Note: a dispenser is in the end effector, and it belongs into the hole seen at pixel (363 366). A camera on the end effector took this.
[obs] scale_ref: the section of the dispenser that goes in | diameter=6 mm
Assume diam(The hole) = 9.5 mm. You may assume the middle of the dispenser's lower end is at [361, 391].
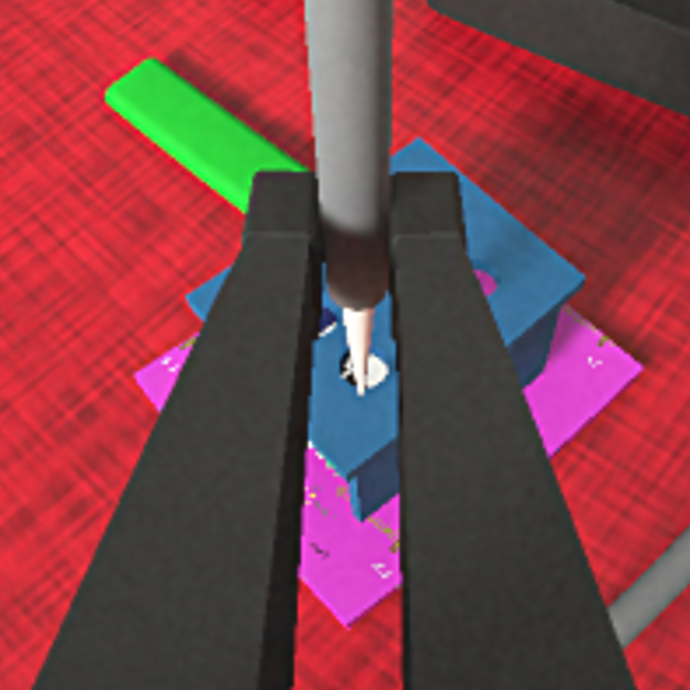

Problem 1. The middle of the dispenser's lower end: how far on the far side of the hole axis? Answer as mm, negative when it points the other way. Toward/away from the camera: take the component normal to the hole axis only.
-6
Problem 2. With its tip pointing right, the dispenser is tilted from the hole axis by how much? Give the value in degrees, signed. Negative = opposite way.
-1
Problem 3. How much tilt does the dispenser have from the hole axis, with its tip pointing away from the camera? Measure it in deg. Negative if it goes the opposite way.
+2
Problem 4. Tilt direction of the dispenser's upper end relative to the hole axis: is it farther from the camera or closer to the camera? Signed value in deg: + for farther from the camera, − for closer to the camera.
-2
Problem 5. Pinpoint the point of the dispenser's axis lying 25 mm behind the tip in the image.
[359, 338]
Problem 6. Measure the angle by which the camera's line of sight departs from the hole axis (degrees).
25
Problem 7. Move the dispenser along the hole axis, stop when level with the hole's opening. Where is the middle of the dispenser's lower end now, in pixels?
[361, 394]
